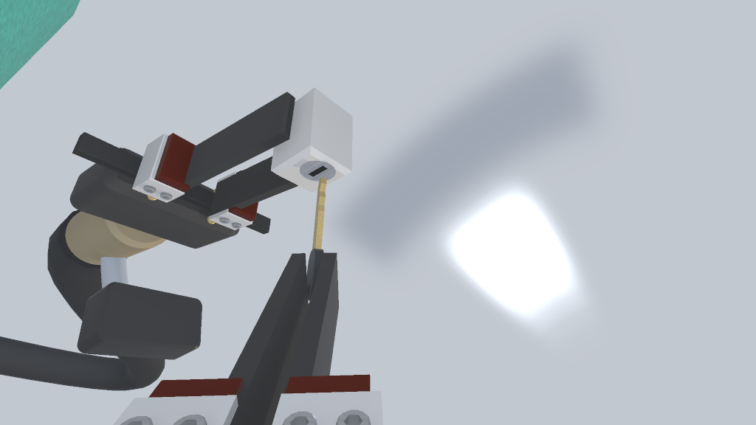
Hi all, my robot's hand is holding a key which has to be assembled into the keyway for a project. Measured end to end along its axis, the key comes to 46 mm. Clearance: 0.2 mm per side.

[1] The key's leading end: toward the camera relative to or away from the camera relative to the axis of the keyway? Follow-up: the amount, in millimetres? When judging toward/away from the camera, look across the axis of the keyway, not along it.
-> away, 0.4 mm
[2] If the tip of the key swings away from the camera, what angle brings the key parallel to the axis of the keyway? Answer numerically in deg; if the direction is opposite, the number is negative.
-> 12.7
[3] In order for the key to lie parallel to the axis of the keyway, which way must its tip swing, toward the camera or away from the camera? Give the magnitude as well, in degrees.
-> away, 12.7°
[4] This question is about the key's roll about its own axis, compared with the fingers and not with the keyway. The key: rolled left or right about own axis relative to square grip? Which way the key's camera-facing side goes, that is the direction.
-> right
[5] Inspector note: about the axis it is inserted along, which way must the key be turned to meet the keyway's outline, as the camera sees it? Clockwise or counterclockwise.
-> clockwise
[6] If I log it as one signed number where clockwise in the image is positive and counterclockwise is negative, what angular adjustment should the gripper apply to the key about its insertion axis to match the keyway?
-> 32.1°
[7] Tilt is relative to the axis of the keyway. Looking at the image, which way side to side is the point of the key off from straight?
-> Right
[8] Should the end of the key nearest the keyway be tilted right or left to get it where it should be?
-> left
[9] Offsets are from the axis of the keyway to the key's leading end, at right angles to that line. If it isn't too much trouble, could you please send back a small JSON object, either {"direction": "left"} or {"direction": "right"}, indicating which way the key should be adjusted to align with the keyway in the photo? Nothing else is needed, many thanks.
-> {"direction": "left"}
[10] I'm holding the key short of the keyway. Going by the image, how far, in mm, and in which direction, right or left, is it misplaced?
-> 2.1 mm, right
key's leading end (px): (322, 178)
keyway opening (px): (317, 171)
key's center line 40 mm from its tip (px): (313, 282)
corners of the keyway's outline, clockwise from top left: (307, 174), (322, 165), (327, 168), (313, 176)
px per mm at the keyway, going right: 2.6
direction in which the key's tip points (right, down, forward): [0.04, -0.96, 0.28]
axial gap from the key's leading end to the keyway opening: 3.1 mm
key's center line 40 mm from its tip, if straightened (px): (318, 276)
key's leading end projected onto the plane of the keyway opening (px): (323, 172)
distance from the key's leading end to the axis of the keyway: 2.2 mm
